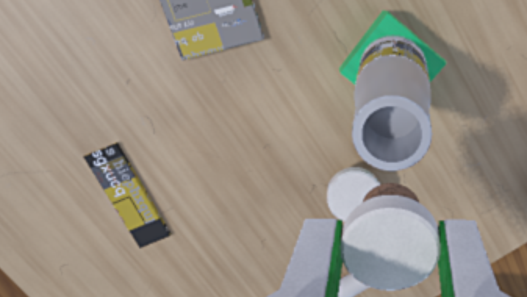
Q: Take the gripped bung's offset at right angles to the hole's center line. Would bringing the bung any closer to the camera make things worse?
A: No
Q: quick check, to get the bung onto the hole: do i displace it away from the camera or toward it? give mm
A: toward the camera, 13.1 mm
